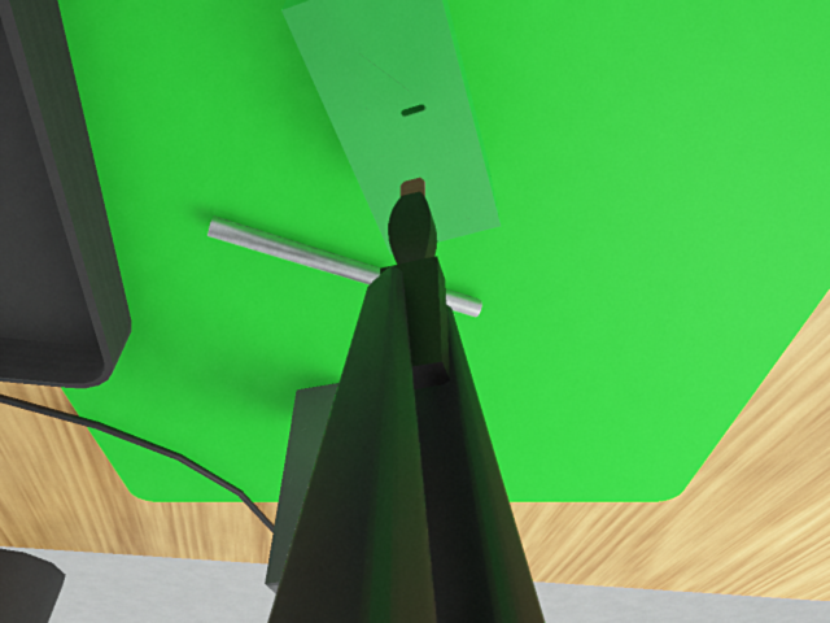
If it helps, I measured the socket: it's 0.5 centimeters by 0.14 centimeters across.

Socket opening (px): (412, 110)
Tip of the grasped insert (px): (412, 181)
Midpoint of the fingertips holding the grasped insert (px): (410, 293)
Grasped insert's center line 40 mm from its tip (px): (413, 349)
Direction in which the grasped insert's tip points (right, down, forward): [-0.01, -0.74, 0.67]
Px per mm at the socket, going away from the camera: 4.8
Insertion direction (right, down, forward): [-0.01, -0.71, 0.71]
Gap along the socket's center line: 16.2 mm
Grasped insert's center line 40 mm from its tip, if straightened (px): (415, 341)
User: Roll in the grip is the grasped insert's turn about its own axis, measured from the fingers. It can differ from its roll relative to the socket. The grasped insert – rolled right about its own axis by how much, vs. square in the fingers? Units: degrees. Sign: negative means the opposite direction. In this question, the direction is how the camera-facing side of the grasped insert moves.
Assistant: 30
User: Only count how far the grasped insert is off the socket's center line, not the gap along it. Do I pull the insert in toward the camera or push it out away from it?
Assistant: Pull it in toward the camera, 5.9 mm.
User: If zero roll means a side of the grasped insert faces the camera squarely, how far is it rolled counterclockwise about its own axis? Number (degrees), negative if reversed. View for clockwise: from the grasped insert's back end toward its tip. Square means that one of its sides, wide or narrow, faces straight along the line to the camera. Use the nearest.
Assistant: 16
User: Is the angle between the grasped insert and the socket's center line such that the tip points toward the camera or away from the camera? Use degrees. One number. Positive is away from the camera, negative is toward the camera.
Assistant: -3
